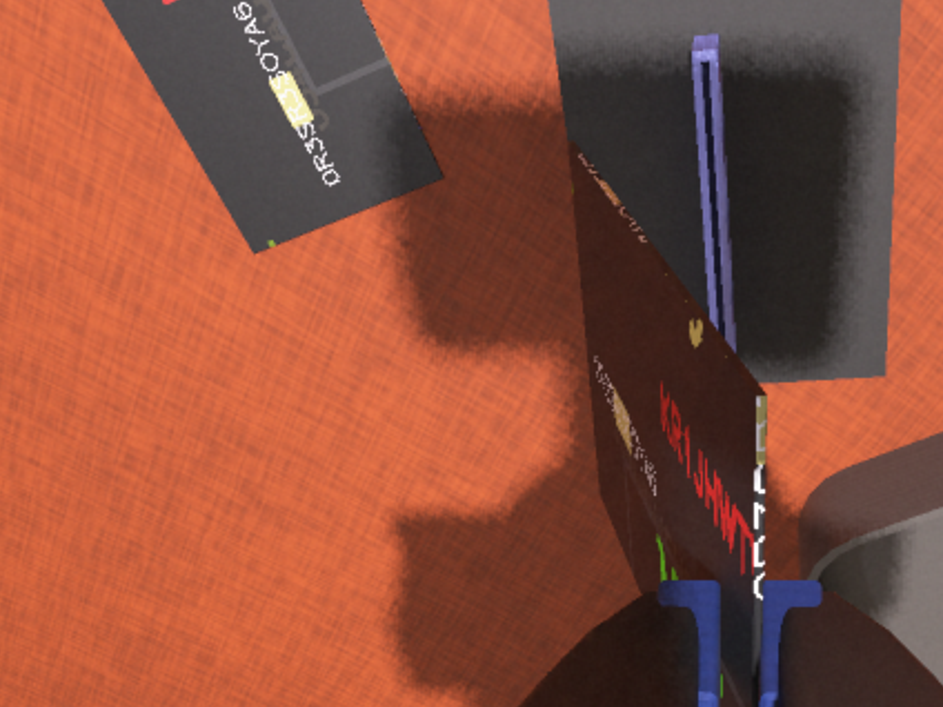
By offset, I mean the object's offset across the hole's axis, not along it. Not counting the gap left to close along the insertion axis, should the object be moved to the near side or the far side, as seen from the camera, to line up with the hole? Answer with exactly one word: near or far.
near

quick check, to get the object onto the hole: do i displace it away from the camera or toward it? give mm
toward the camera, 5.5 mm

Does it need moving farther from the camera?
No.

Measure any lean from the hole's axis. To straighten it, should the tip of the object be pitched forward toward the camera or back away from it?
The tip should be pitched forward toward the camera.

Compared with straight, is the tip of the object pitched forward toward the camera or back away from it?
The tip is pitched back away from the camera.

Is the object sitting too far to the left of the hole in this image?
Yes

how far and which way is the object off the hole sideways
17.9 mm left

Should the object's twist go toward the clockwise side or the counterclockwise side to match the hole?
counterclockwise

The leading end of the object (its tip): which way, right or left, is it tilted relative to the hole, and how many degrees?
Left, 17°
